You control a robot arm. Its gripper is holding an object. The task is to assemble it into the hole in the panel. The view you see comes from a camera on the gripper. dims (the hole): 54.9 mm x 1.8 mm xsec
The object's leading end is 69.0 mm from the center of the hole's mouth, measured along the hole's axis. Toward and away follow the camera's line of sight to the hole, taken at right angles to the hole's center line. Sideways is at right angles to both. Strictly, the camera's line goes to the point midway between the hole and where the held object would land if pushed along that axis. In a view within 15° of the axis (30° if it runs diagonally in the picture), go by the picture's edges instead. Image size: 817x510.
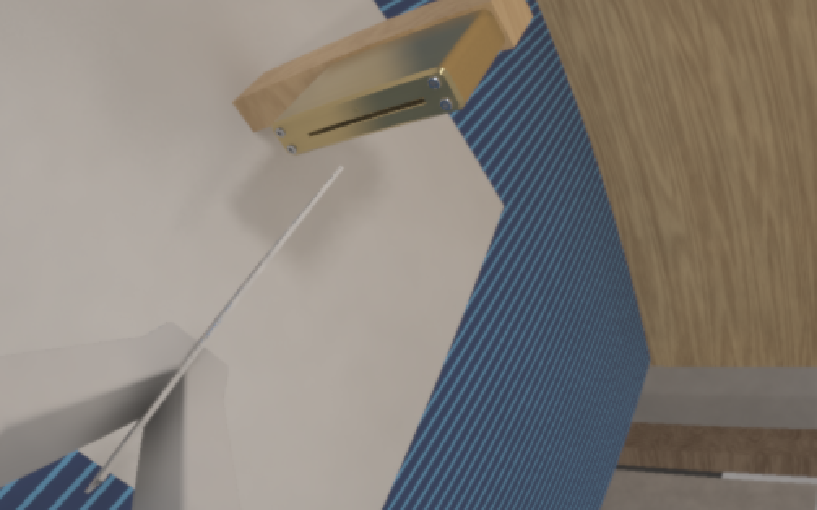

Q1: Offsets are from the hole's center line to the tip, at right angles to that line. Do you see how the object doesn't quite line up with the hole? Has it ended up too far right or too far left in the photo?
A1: It's ended up too far right.
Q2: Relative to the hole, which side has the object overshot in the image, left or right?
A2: Right
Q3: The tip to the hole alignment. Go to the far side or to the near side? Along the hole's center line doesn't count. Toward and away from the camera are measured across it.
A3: far side
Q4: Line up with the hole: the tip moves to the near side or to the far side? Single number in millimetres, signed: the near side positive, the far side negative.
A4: -23
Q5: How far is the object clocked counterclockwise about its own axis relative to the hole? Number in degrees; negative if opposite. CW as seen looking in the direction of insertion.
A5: 26
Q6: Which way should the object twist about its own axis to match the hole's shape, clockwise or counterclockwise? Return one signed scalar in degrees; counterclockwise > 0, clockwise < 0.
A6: -26
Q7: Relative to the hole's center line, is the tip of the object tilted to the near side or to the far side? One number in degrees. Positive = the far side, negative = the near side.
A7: -2
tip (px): [299, 216]
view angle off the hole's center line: 43°
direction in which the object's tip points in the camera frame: [0.51, -0.73, 0.45]
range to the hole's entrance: 23.3 cm
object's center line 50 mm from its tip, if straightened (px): [190, 360]
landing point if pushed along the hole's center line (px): [402, 86]
